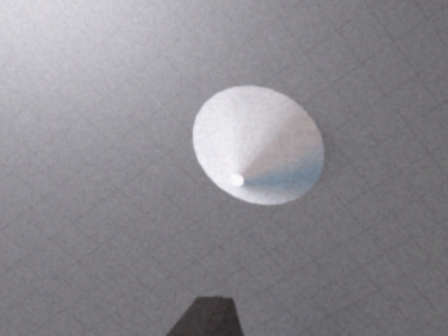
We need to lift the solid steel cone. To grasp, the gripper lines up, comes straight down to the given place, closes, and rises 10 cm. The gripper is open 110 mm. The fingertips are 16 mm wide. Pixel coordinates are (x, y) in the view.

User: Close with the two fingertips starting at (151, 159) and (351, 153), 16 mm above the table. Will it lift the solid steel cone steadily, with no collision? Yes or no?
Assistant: No
